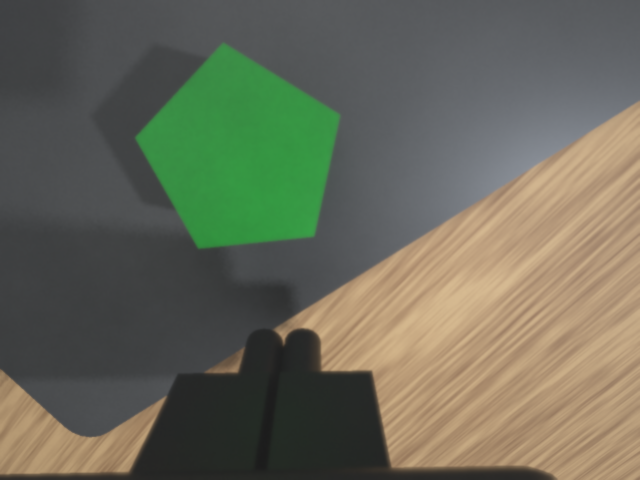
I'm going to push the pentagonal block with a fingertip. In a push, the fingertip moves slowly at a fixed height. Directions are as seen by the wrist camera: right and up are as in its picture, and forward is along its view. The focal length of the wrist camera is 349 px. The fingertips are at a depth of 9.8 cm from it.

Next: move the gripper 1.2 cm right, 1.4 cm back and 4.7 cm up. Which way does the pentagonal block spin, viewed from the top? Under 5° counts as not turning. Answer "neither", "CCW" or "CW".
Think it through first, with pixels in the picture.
The push goes from [284, 349] to [330, 171].
In the picture, it goes mostly up.
The center of mass is at [253, 157].
The push's line passes right of the center of mass.
Pushing up, right of the center of mass, turns it counterclockwise.
Answer: CCW
